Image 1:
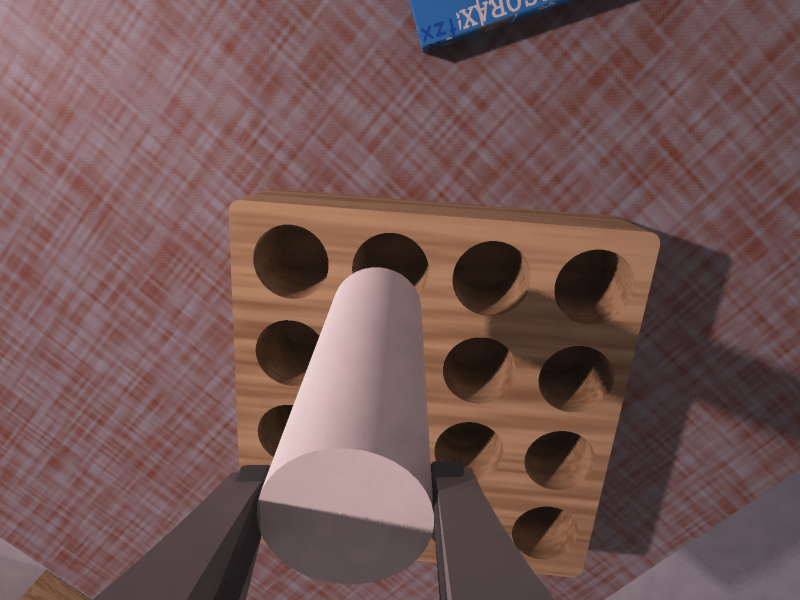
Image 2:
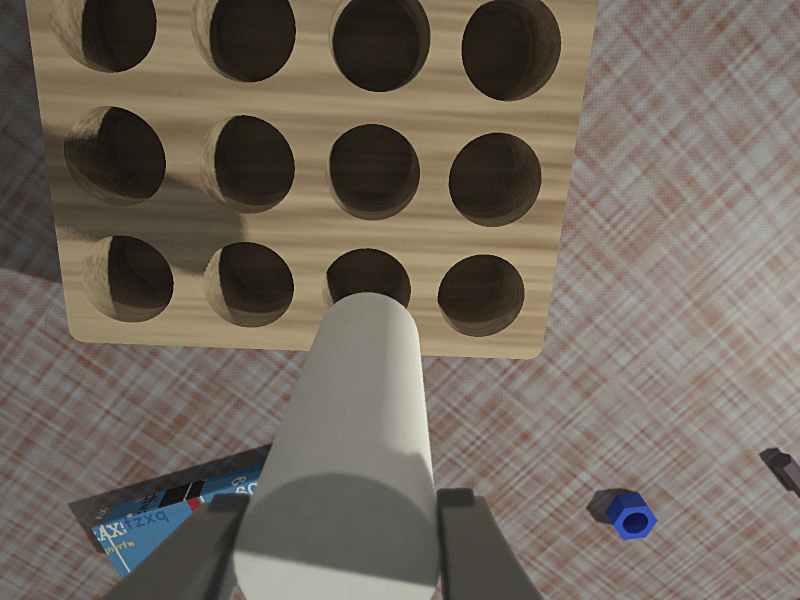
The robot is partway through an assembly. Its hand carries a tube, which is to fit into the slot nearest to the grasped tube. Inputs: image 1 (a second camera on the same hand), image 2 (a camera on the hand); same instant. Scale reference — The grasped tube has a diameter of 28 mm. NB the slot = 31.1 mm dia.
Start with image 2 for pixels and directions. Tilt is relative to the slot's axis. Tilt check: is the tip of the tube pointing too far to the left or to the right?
right

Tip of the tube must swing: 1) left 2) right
1

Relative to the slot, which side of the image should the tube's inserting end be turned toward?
Left

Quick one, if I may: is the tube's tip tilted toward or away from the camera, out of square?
Away

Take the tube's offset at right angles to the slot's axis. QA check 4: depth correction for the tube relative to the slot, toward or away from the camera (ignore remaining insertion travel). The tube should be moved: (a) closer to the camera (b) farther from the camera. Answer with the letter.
b

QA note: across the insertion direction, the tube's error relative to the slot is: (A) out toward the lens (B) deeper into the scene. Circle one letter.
A

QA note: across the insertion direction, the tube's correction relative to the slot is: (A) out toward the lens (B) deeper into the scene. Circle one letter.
B
